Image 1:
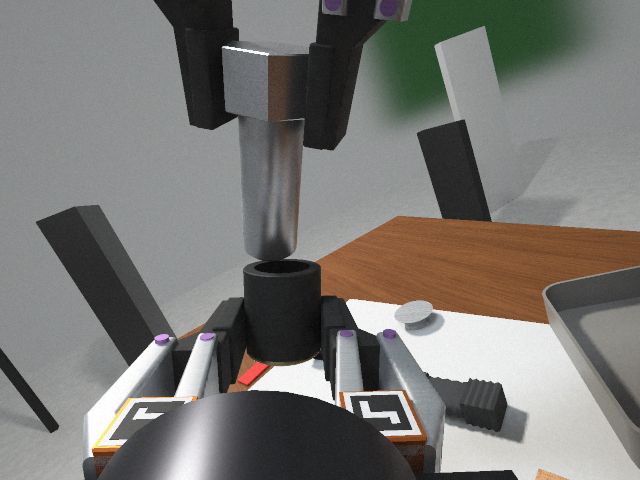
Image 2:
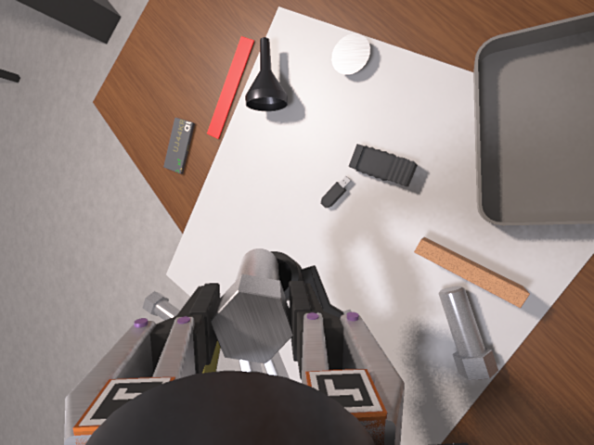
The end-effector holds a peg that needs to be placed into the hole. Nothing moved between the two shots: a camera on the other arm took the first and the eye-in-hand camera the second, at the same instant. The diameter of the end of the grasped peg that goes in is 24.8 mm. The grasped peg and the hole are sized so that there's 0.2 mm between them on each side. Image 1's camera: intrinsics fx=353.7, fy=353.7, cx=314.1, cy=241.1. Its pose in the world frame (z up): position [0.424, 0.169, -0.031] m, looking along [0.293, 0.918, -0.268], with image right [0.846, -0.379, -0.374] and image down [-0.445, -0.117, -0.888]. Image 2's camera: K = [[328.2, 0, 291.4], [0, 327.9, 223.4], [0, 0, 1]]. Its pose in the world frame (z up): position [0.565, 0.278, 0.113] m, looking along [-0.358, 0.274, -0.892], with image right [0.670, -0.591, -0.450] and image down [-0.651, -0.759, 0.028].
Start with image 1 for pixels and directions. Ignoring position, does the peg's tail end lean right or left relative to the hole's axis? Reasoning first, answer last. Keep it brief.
Tip at (270, 248)
50 mm back along its center line: (271, 144)
If it were straight, that would be at (267, 138)
The difference has a component of 4.7 px right
At about 2.39 px/mm, that's 4.7 / 2.39 = 2.0 mm
Its tail end leans asin(2.0 / 50) = 2° that way, so its tip points left
=> Right
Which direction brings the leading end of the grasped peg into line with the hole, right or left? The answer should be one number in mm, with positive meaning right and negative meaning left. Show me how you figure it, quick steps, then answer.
Tip at (270, 248), hole at (282, 266)
Gap along the axis ≈ 6.9 mm
Pushed straight in, it lands at (270, 262)
Its miss has a component of 11.6 px left
Scale that way ≈ 2.18 px/mm
Offset = 11.6 / 2.18 = 5.3 mm
=> 5.3
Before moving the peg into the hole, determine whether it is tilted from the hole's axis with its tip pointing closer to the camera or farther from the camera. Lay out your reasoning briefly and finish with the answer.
If it were straight, the peg would be seen about 80° from end-on
It's seen about 54° from end-on
Its tail end leans 80 - 54 = 26° closer to the camera, so its tip points farther from the camera
=> Farther
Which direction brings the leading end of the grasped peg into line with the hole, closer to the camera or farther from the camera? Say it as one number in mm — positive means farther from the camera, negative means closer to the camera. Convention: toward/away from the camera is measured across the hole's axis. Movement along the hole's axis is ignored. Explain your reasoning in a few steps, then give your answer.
Tip at (270, 248), hole at (282, 266)
Gap along the axis ≈ 6.9 mm
Pushed straight in, it lands at (270, 262)
Its miss has a component of 4.4 px farther from the camera
Scale that way ≈ 0.47 px/mm
Offset = 4.4 / 0.47 = 9.4 mm
=> -9.4
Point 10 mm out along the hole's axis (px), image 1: (281, 244)
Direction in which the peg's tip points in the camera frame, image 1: [-0.08, 0.82, 0.56]
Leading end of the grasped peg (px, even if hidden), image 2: (259, 265)
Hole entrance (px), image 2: (273, 276)
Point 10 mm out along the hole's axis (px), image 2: (270, 275)
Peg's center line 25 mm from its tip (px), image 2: (257, 278)
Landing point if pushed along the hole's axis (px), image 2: (261, 266)
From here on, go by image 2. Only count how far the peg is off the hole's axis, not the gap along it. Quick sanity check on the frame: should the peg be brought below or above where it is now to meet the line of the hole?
Below
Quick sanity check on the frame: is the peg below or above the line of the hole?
Above
